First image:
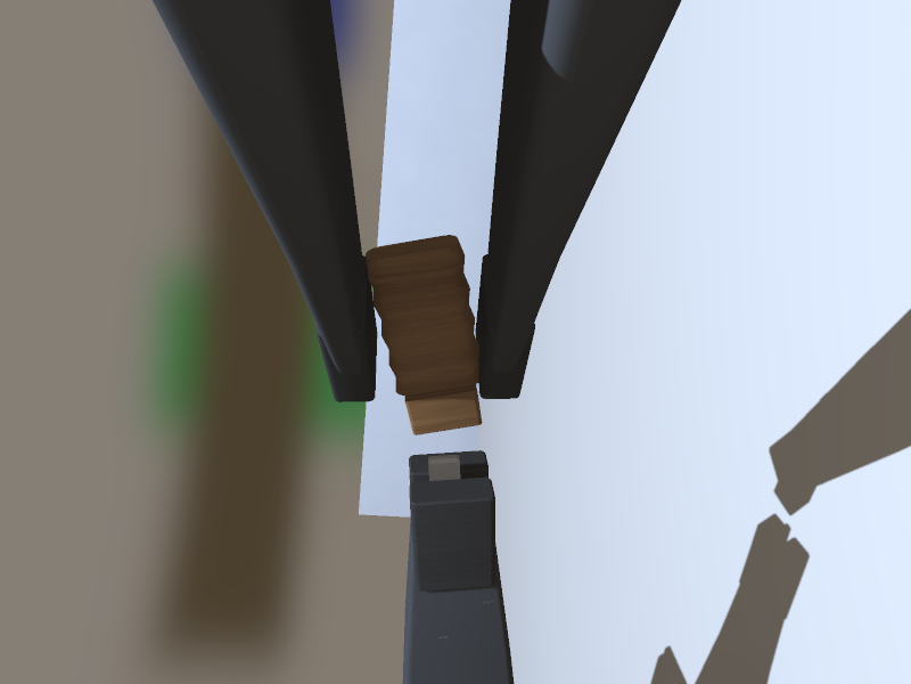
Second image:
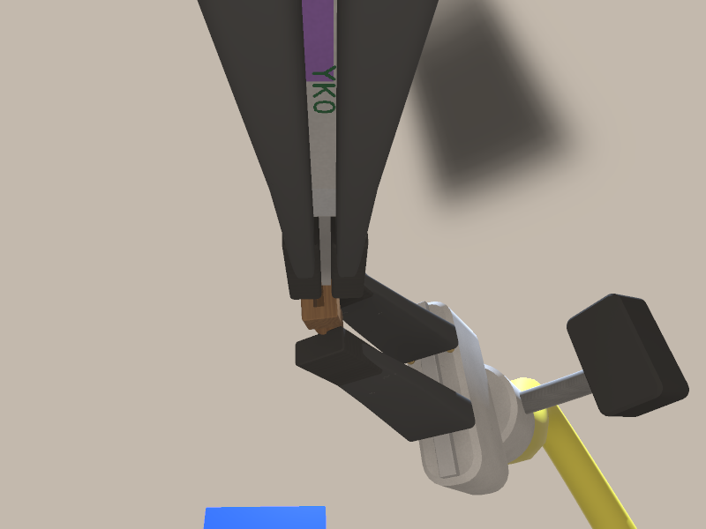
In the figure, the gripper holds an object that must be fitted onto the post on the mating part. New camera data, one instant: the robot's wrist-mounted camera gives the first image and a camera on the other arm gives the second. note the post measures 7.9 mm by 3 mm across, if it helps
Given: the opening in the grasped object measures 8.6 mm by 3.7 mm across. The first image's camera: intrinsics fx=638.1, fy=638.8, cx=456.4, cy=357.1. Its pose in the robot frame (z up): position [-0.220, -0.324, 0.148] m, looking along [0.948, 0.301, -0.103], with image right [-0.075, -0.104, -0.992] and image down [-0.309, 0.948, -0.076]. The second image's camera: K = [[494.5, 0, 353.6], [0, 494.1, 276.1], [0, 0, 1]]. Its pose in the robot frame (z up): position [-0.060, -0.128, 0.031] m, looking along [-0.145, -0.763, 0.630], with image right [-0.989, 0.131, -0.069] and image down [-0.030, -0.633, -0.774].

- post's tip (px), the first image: (443, 457)
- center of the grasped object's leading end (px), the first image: (446, 415)
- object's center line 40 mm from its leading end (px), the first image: (416, 271)
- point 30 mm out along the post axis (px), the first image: (439, 348)
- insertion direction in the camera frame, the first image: [0.03, 0.91, 0.41]
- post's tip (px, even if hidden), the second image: (326, 275)
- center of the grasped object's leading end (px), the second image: (318, 294)
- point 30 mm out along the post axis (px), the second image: (327, 317)
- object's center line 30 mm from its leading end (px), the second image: (330, 321)
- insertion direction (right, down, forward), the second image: [0.04, -0.52, -0.85]
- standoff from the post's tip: 10.3 mm
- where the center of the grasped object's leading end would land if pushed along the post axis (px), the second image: (317, 279)
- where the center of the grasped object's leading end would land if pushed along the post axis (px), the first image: (448, 450)

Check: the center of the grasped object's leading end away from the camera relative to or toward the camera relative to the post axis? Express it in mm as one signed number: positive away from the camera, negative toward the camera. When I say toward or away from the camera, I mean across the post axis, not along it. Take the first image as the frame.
+2.9

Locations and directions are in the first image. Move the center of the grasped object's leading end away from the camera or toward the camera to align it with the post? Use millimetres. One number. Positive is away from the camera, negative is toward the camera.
-2.9

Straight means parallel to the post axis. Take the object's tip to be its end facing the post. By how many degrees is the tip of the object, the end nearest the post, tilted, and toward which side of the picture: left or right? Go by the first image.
8° to the right

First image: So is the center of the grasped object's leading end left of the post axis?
no

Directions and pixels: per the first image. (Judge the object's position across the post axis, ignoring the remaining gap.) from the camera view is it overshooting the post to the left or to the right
to the right

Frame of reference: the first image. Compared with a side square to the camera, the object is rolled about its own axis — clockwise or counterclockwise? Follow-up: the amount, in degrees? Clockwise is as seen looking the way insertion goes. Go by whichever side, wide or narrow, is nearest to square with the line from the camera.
clockwise, 5°

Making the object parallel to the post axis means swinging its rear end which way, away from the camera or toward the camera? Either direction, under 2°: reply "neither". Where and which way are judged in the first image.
away

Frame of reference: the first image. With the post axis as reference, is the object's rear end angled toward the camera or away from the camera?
toward

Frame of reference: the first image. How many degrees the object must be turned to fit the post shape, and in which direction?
2° counterclockwise

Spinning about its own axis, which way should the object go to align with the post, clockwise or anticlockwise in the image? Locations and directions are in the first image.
It should go anticlockwise.

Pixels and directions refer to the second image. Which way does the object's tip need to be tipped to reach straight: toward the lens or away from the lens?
Away from the lens, by 8°.
